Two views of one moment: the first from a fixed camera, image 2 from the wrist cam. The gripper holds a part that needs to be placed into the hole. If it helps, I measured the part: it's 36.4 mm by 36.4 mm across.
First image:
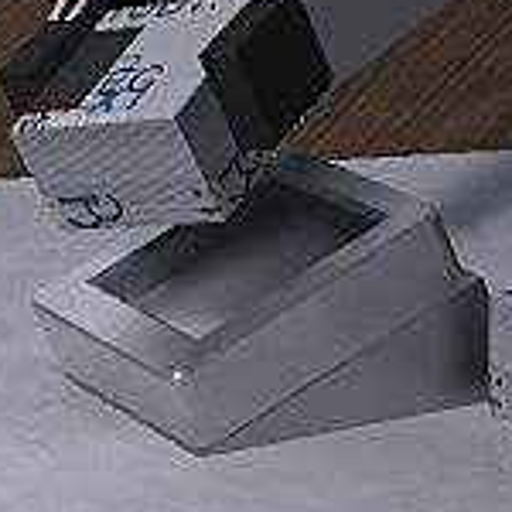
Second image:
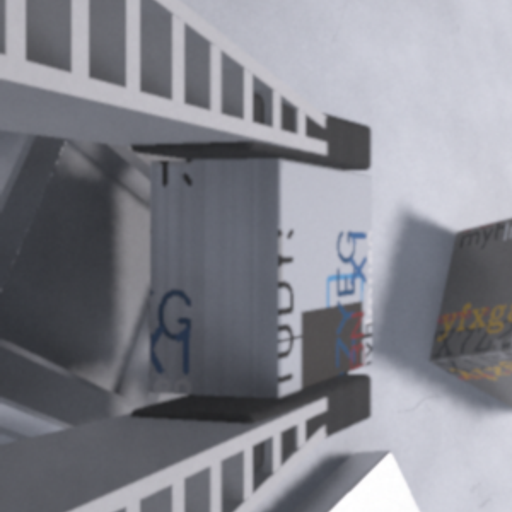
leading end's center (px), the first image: [191, 164]
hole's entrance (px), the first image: [234, 249]
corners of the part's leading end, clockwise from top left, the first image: [159, 109], [324, 95], [226, 222], [60, 231]
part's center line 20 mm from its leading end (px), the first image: [145, 72]
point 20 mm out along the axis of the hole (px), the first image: [194, 155]
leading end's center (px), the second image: [214, 272]
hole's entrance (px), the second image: [118, 270]
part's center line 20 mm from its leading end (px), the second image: [319, 273]
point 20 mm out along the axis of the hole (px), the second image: [214, 270]
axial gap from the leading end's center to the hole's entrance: 19 mm
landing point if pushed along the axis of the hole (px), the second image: [123, 271]
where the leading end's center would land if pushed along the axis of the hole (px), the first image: [230, 253]
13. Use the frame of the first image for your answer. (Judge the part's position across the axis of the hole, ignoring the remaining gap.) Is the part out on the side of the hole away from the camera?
No
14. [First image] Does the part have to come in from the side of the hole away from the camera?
No
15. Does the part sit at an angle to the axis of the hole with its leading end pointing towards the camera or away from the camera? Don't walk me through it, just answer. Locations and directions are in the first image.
away
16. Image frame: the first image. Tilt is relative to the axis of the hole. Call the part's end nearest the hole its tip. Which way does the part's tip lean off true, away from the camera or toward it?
Away
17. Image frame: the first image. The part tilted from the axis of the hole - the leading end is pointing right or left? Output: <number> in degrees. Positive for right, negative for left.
+2.7
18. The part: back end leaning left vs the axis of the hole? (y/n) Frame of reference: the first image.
yes
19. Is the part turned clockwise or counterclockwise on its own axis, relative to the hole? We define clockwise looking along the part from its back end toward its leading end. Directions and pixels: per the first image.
counterclockwise
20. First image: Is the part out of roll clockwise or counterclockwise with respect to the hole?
counterclockwise
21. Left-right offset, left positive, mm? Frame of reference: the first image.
1 mm
